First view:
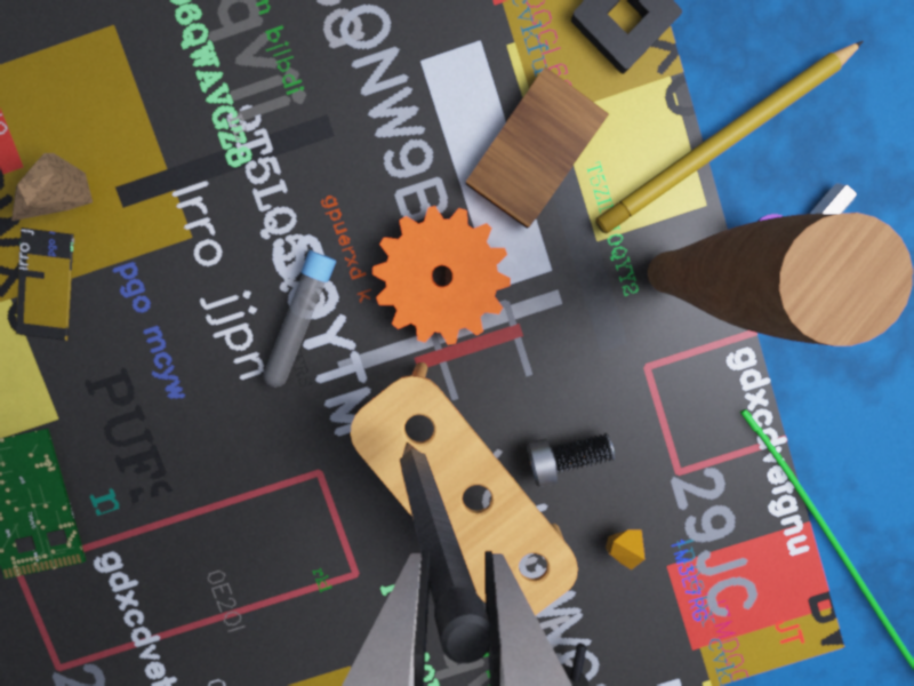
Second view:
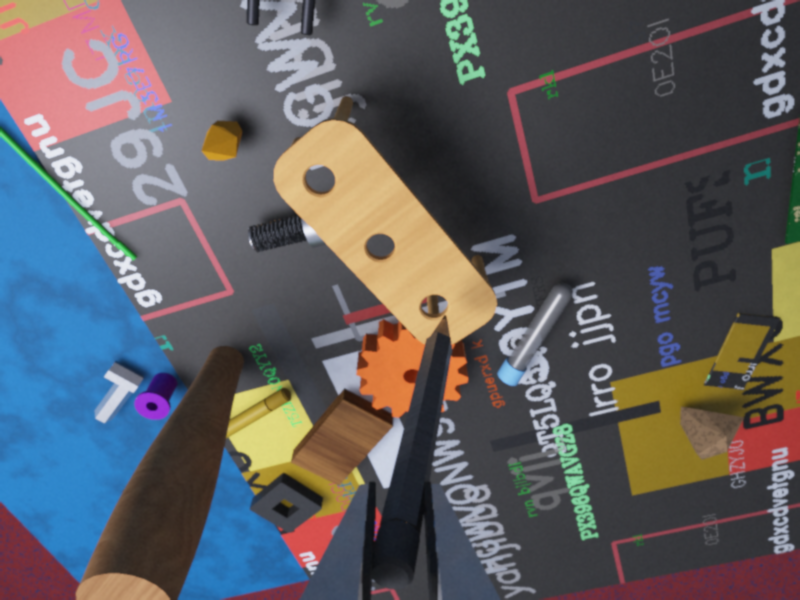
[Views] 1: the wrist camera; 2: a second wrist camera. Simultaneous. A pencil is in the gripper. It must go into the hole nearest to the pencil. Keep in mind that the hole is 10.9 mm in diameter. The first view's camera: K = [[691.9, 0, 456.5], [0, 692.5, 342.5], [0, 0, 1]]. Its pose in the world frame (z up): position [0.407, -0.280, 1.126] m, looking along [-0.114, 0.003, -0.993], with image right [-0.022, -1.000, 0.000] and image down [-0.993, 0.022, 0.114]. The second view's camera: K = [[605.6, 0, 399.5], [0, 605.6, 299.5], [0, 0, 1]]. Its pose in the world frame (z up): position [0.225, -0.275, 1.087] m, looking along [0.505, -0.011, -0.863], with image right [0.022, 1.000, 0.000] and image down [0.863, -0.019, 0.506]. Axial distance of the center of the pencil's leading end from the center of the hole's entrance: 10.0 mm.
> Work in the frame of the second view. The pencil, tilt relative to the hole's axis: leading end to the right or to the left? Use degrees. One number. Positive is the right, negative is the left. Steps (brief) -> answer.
Leading end at (445, 316)
50 mm back along its center line: (428, 393)
If it were straight, that would be at (455, 402)
The difference has a component of 25.7 px to the left
At about 3.28 px/mm, that's 25.7 / 3.28 = 7.8 mm
Its back end leans asin(7.8 / 50) = 9° that way, so its leading end points to the right
=> 9

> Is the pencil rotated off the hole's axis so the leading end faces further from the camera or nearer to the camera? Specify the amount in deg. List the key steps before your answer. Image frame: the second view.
Leading end at (445, 316)
50 mm back along its center line: (428, 393)
If it were straight, that would be at (455, 402)
The difference has a component of 10.1 px nearer to the camera
At about 2.55 px/mm, that's 10.1 / 2.55 = 4.0 mm
Its back end leans asin(4.0 / 50) = 5° that way, so its leading end points further from the camera
=> further, 5°

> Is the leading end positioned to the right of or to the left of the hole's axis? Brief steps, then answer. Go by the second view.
Leading end at (445, 316), hole at (434, 307)
Gap along the axis ≈ 10.0 mm
Pushed straight in, it lands at (443, 302)
Its miss has a component of 9.4 px to the right
Scale that way ≈ 2.55 px/mm
Offset = 9.4 / 2.55 = 3.7 mm
=> right

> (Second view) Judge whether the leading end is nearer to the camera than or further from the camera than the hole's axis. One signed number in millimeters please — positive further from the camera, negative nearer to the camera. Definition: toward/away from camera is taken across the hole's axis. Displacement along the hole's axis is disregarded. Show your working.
The second view: leading end at (445, 316), hole at (434, 307)
The first view: leading end at (407, 443), hole at (418, 429)
Let g be the gap along the axis, d the offset away from the second view's camera, and s the offset to the right in the second view
s ≈ 3.7 mm
In the second view it looks 3.6 mm out along the axis: 0.52 g + 0.86 d - 0.01 s = 3.6
In the first view it looks 5.3 mm out along the axis: 0.24 g - 0.91 d + 0.33 s = 5.3
Solving: g = 10.0 mm, d = -1.8 mm
=> -1.8
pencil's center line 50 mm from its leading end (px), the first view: (424, 500)
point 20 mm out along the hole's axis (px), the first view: (415, 444)
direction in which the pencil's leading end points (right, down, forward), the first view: [-0.17, -0.17, 0.97]
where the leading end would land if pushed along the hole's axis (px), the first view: (409, 435)
